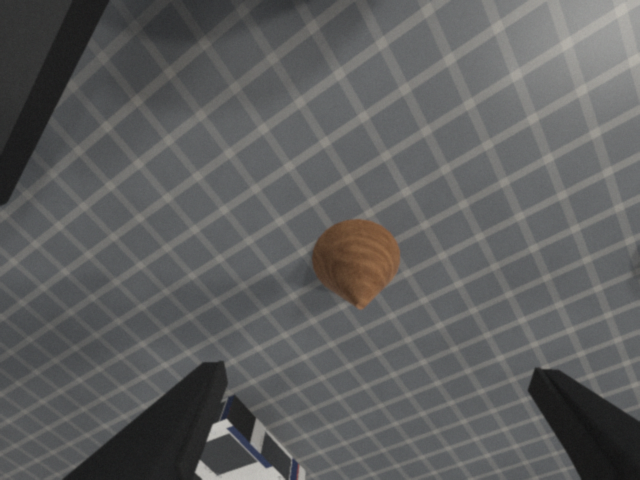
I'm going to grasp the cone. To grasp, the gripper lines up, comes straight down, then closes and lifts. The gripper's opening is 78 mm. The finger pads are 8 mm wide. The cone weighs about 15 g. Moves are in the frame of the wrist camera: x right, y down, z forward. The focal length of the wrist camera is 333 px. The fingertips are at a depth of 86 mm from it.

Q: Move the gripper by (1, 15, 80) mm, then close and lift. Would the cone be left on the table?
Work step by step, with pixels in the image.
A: Open fingertips: (272, 338) and (429, 341)
Their height above the table: 27 mm
Way in: clear.
Between the pads: nothing. They close 18 mm to the side of it.
Answer: Yes.

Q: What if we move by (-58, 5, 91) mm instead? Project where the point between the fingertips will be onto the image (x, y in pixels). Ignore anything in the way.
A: (236, 314)

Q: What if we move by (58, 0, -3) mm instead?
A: (609, 379)
